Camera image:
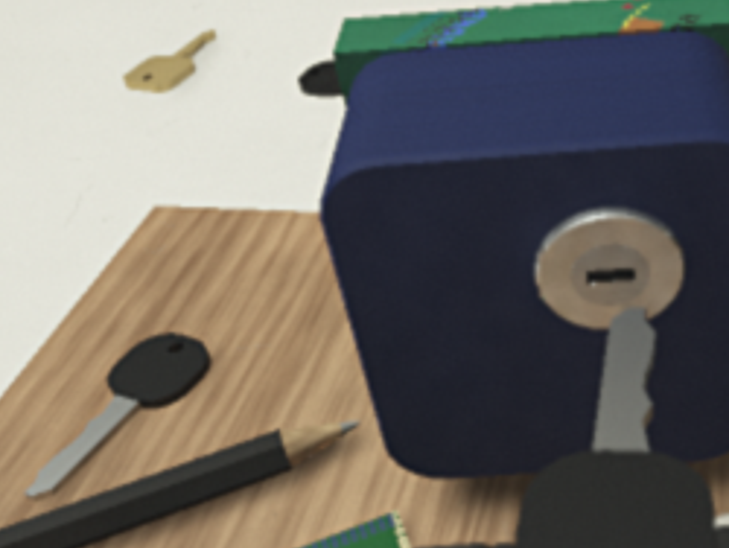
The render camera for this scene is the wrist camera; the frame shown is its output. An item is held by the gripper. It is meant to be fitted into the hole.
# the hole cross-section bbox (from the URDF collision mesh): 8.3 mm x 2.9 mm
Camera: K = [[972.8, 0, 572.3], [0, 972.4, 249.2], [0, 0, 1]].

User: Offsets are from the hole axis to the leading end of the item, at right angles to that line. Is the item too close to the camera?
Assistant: Yes.

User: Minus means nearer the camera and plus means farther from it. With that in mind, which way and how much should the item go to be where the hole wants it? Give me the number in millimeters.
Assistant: +7 mm

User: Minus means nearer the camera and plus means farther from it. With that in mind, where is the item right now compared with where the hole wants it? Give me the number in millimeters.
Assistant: -7 mm

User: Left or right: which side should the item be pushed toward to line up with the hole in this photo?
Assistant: left

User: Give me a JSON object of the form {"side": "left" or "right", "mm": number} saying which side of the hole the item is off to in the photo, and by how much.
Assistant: {"side": "right", "mm": 4}

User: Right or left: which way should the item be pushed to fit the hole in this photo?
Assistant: It should be pushed to the left.

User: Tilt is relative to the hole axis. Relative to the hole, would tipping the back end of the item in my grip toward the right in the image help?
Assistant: Yes

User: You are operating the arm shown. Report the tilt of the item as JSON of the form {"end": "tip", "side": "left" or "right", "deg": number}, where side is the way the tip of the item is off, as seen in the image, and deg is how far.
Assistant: {"end": "tip", "side": "right", "deg": 8}

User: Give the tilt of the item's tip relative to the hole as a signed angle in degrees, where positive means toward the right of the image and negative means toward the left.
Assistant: +8°

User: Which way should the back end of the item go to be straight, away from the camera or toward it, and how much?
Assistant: Away from the camera, 6 degrees.

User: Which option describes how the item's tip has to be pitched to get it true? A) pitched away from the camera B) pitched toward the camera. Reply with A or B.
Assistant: B
